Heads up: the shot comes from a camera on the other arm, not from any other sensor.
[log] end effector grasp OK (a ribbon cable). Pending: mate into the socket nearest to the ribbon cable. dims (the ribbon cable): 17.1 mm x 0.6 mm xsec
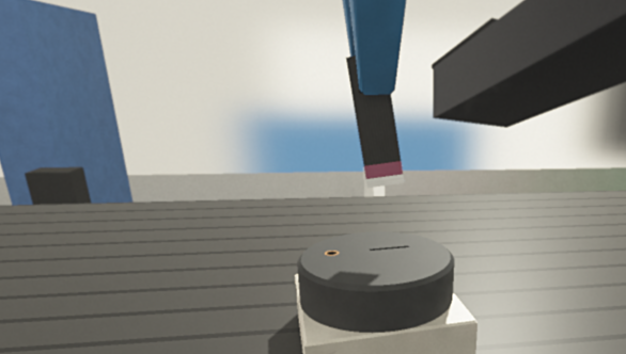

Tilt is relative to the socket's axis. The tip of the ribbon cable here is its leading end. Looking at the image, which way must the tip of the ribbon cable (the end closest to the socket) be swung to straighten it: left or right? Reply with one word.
left

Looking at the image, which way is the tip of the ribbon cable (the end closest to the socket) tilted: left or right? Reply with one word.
right

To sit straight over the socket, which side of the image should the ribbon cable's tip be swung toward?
Left

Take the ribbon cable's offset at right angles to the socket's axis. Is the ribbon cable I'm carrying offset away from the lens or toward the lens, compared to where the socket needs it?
It's offset away from the lens.

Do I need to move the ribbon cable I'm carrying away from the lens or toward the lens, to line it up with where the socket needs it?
I need to move it toward the lens.

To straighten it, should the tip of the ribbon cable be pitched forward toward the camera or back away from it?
The tip should be pitched back away from the camera.

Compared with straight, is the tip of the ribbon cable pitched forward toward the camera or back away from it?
The tip is pitched forward toward the camera.

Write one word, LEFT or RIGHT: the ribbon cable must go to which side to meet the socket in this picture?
RIGHT

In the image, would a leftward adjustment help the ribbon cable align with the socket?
No
